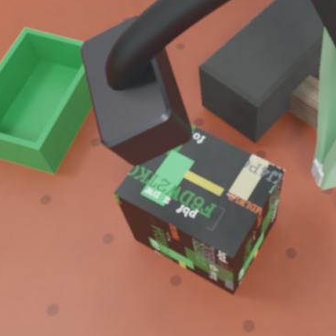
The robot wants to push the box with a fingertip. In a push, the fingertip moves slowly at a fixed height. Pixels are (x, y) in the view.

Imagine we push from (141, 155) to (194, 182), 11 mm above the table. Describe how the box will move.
It slides, and turns clockwise by about 20° (seen from above).
